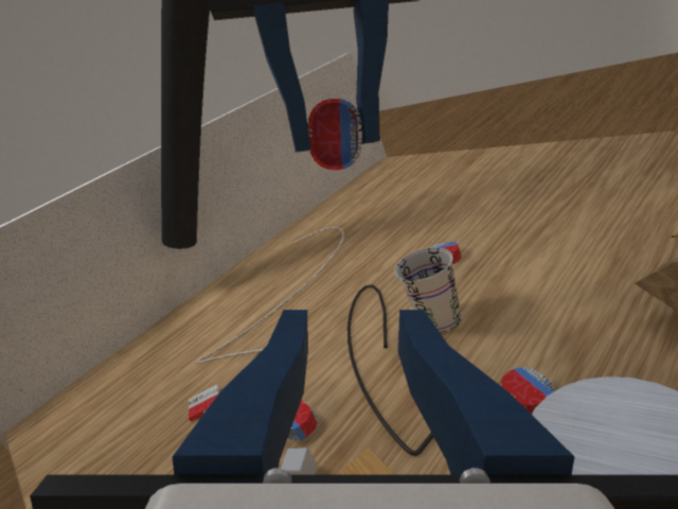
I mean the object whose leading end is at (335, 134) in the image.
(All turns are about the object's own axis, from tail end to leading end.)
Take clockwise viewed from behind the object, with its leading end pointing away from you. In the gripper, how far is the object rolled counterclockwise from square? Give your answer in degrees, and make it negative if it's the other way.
4.4
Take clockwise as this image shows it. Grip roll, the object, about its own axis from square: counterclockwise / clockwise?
clockwise
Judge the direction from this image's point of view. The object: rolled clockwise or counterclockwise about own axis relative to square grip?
clockwise
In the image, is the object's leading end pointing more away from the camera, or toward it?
toward
